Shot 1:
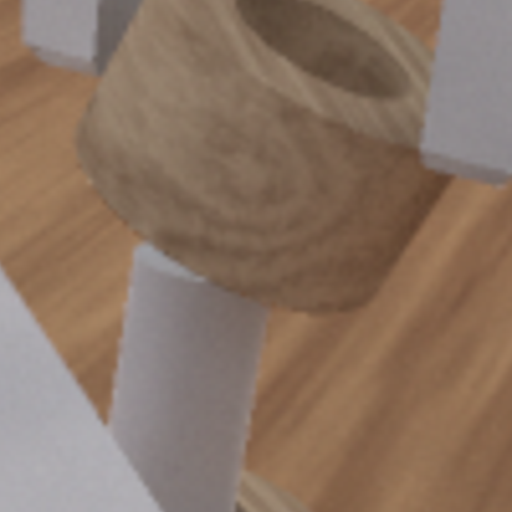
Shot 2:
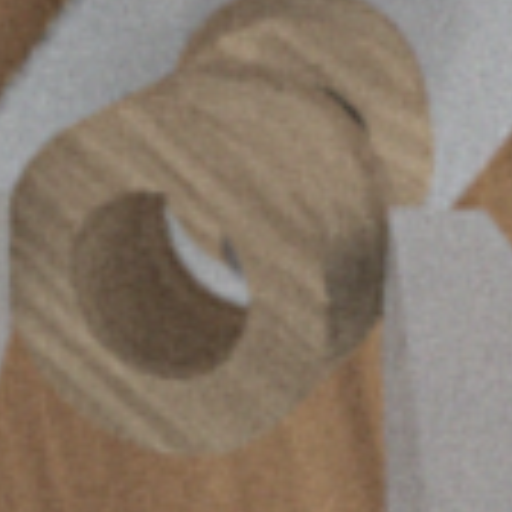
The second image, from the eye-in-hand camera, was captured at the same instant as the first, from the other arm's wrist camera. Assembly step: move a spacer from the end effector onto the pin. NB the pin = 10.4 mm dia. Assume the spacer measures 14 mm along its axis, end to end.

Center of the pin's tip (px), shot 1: [204, 260]
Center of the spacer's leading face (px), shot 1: [226, 205]
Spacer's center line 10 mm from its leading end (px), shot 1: [295, 90]
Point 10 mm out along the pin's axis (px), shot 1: [225, 129]
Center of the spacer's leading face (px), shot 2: [248, 220]
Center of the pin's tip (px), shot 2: [289, 238]
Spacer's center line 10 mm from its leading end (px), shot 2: [185, 266]
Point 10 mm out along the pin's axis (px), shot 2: [286, 289]
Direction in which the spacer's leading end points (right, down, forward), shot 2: [0.38, -0.28, 0.88]
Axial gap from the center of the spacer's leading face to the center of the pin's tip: 5.5 mm
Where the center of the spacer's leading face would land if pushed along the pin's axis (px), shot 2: [251, 195]
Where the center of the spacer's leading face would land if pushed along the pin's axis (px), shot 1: [214, 279]
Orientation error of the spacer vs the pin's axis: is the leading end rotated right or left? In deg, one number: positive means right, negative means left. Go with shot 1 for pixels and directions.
-19
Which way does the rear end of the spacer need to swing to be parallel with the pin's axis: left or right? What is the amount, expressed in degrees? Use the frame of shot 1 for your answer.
Left, 19°
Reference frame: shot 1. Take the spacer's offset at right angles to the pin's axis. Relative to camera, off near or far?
Near
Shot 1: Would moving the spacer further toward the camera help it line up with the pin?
No
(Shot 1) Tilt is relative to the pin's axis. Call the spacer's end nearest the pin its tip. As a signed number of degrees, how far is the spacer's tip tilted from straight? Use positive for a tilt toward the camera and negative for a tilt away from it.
-12°
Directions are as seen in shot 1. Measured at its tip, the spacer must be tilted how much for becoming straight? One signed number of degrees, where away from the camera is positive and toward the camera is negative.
-12°
